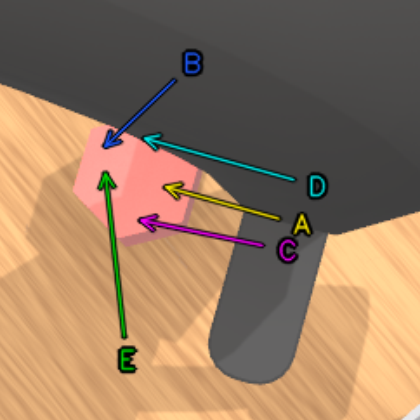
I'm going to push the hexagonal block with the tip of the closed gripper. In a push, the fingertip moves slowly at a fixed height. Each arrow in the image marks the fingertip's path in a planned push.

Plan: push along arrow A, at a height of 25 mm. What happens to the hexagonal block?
It slides along with almost no turn.

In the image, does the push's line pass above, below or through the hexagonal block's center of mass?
Through it

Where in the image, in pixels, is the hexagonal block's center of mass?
(139, 181)

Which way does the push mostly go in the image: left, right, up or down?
left

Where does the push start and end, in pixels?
From (278, 218) to (166, 187)
